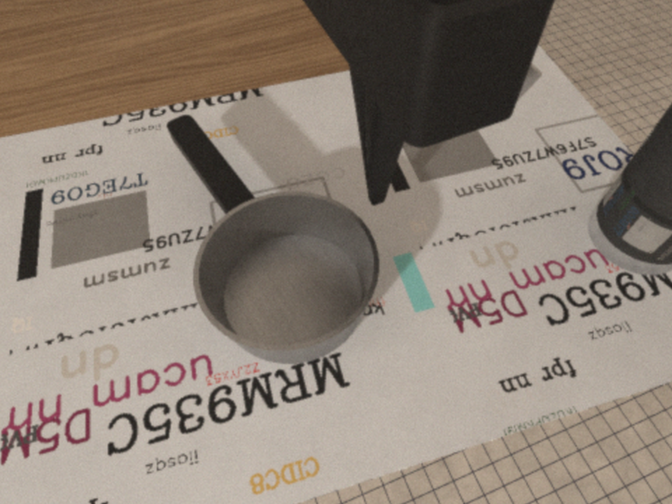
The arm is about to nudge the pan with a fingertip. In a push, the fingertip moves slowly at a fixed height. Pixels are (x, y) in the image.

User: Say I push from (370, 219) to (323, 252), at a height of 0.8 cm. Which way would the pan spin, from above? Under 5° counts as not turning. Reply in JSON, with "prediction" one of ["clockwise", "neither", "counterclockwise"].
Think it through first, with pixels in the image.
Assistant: In the image, it goes mostly left.
The center of mass is at (283, 272). Projected to the push's height, it's at (285, 278).
The push's line passes through the center of mass.
Pushing left, through the center of mass, slides it with almost no turn.
Answer: {"prediction": "neither"}
